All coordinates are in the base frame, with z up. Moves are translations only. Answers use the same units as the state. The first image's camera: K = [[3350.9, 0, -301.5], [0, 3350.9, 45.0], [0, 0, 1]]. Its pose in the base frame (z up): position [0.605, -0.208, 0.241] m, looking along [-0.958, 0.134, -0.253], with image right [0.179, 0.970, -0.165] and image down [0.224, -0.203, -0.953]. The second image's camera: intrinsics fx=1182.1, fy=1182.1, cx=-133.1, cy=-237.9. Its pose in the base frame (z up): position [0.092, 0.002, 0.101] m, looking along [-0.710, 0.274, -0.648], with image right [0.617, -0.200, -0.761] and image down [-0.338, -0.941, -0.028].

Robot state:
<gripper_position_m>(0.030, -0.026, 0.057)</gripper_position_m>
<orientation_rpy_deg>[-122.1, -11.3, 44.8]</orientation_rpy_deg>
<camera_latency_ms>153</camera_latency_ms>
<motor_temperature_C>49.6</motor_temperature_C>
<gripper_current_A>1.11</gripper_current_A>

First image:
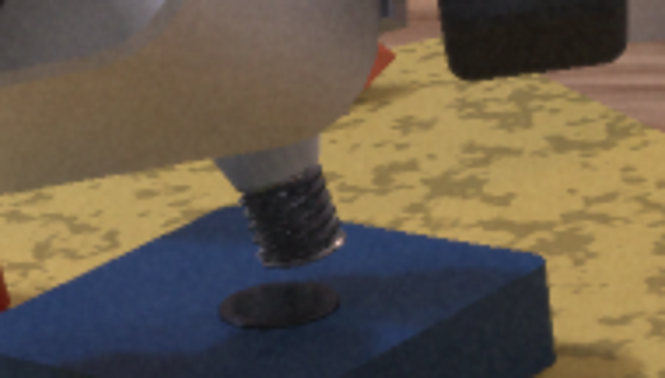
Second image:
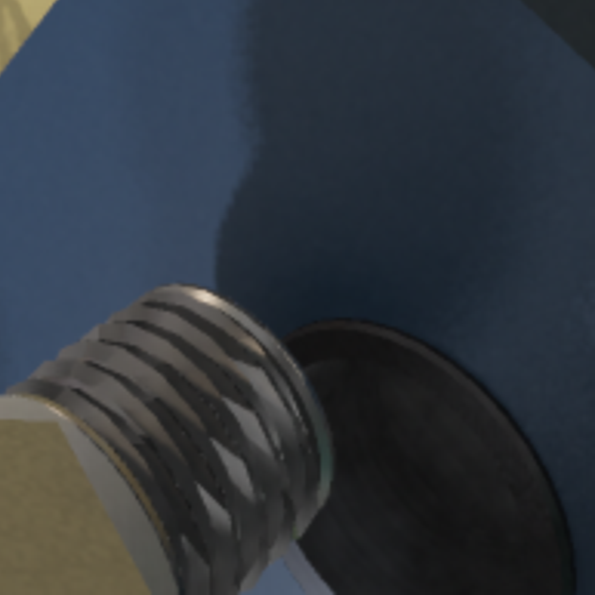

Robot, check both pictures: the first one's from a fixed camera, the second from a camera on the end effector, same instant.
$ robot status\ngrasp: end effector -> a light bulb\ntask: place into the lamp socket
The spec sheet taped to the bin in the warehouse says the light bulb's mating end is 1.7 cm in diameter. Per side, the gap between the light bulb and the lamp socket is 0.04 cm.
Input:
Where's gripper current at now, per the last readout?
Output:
1.11 A
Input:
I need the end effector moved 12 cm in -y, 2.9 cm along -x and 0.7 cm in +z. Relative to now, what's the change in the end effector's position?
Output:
(-0.029, -0.120, 0.007)
